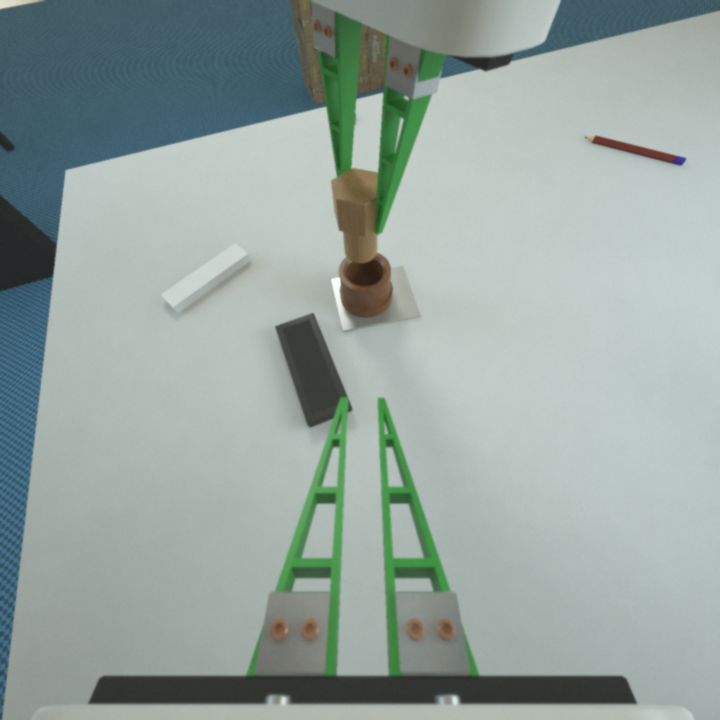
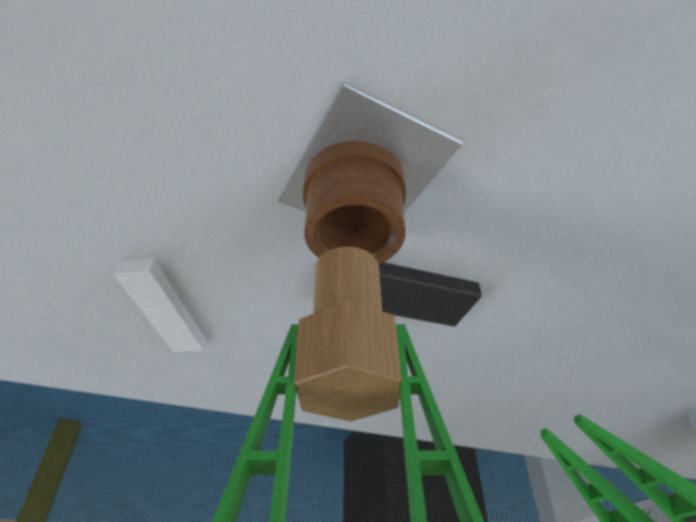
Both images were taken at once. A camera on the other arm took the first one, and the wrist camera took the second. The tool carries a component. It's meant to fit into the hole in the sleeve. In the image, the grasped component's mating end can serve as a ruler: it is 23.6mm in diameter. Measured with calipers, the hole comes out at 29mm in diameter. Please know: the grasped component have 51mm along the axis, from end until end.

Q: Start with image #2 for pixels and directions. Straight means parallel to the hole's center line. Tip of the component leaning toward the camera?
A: No

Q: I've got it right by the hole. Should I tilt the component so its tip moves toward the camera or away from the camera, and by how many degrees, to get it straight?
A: Tip toward the camera, 2°

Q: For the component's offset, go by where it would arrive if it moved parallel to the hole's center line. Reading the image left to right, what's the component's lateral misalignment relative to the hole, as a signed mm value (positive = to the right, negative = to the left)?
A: -3 mm

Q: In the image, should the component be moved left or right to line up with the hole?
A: Right

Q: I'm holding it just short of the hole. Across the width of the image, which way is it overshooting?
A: To the left.
